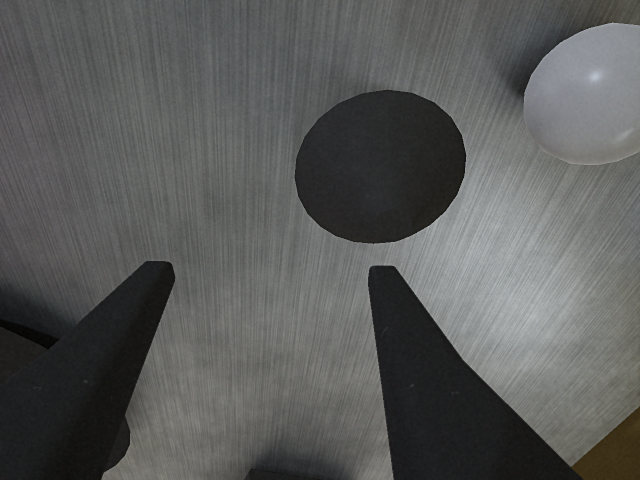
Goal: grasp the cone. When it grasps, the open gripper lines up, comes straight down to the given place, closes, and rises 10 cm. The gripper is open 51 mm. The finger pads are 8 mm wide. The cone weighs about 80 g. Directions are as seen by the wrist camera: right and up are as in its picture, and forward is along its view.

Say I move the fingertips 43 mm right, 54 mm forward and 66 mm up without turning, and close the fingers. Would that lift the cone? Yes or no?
No

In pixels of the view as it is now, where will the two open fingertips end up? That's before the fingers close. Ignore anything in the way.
(331, 95) and (458, 99)

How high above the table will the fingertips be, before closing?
10 mm
